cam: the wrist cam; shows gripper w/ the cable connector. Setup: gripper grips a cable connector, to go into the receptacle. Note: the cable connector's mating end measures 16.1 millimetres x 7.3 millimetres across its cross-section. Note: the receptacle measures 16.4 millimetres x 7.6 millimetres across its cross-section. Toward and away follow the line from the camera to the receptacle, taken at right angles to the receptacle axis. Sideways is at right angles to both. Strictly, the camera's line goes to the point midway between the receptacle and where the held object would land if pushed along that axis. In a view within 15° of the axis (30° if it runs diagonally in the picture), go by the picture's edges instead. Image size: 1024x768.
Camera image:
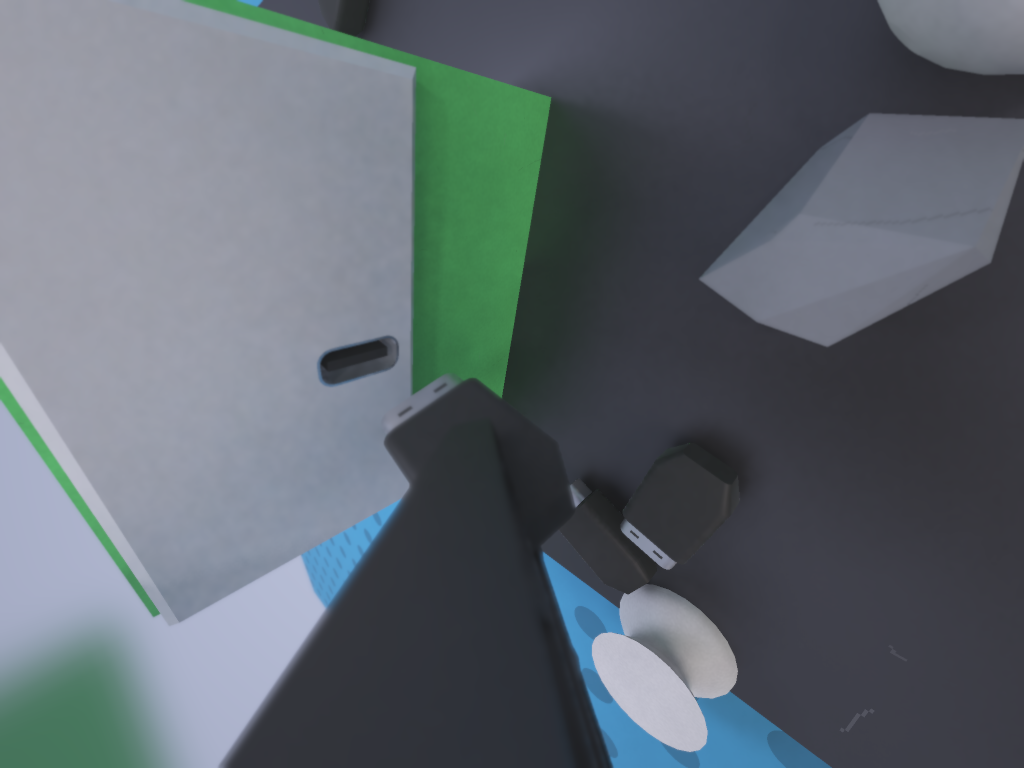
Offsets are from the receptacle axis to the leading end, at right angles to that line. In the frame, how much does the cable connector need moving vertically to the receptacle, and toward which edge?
1.3 mm, toward the bottom edge
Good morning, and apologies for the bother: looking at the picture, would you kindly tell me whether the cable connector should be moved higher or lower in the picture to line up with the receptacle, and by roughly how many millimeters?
Lower, by 1.3 mm
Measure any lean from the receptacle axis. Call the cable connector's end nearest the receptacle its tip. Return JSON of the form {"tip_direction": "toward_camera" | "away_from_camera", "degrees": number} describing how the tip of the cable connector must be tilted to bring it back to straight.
{"tip_direction": "toward_camera", "degrees": 10}
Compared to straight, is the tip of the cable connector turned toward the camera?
No
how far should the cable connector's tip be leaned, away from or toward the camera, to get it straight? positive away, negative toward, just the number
-10°
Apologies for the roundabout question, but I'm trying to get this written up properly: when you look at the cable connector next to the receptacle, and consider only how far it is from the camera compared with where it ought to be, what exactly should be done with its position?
Move it closer to the camera
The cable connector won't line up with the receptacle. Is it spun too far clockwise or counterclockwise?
It's spun 23° too far counterclockwise.
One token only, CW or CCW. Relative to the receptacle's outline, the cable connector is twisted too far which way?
CCW
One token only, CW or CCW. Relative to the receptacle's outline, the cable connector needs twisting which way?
CW
